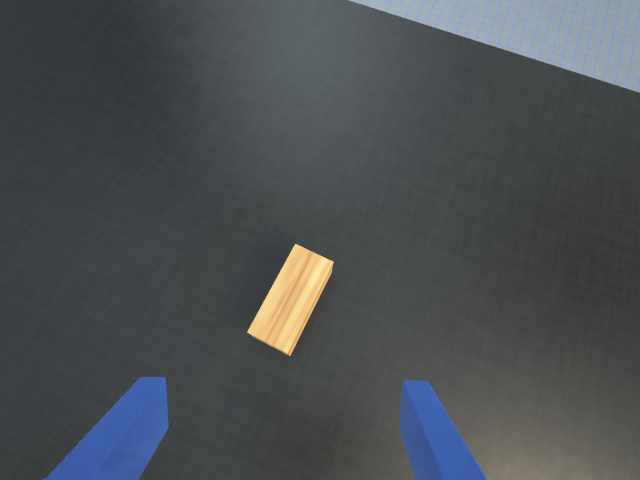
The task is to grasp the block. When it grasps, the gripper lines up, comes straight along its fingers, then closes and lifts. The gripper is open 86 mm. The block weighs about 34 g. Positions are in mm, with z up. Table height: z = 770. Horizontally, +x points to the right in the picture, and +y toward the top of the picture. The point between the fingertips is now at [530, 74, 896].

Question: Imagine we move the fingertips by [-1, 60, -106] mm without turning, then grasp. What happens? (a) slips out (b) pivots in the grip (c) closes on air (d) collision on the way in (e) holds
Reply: e
